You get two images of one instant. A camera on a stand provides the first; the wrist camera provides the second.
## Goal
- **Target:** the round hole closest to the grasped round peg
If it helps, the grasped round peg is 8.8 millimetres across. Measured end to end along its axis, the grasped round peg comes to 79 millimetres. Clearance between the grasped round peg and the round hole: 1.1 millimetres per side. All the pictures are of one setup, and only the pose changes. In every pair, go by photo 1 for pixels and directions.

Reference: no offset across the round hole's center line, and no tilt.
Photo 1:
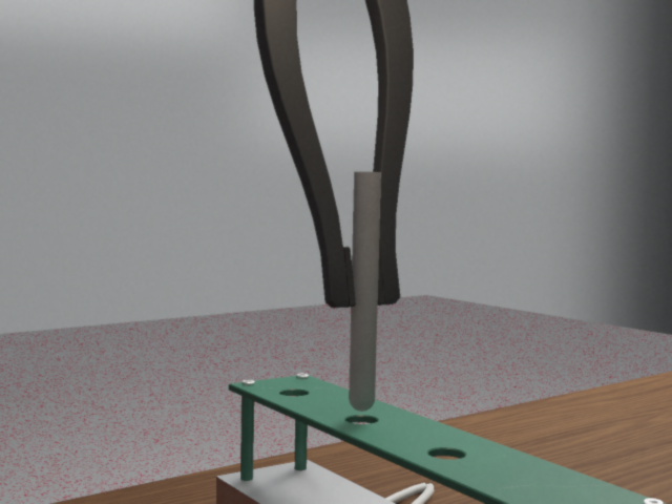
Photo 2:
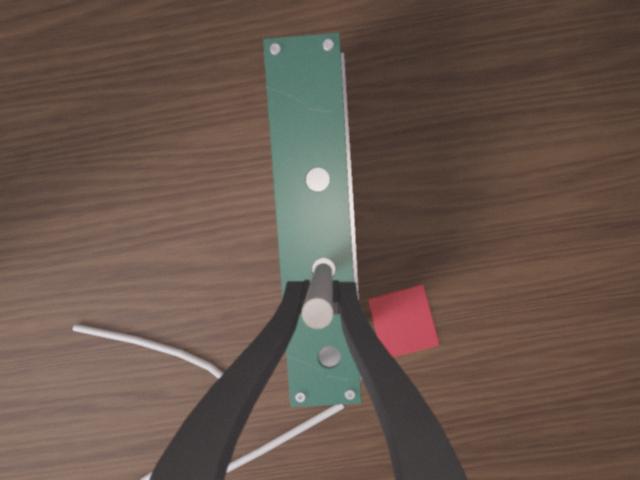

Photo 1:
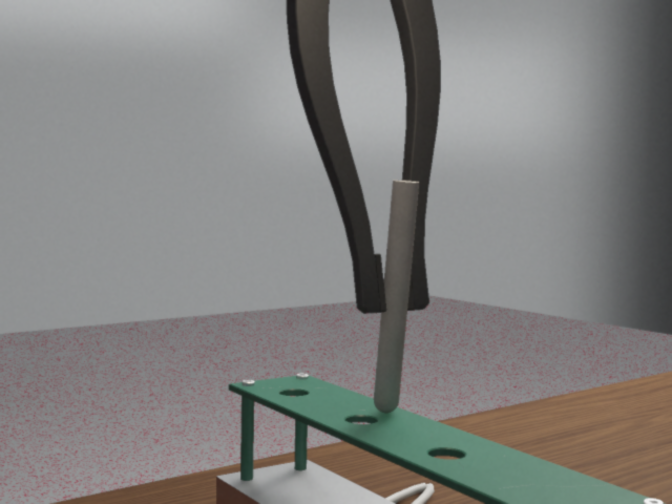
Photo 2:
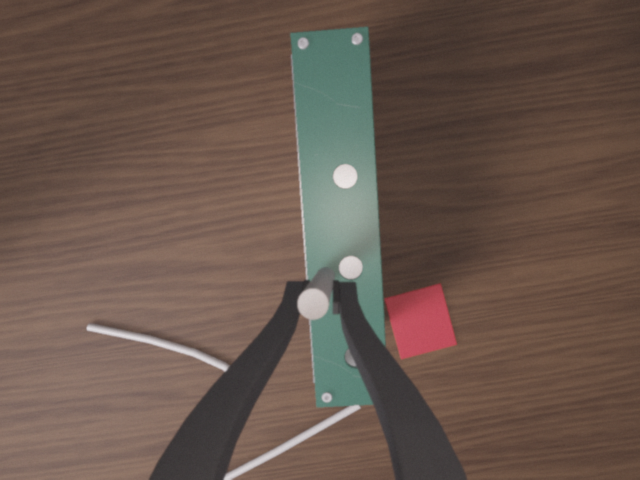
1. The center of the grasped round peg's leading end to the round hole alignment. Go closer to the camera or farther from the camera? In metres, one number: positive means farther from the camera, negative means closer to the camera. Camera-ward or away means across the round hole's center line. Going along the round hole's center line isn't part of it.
-0.009

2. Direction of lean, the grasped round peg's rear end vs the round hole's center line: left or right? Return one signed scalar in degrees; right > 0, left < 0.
3

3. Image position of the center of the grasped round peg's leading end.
(385, 412)

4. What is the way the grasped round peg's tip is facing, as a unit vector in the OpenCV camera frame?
[-0.08, 0.99, 0.12]
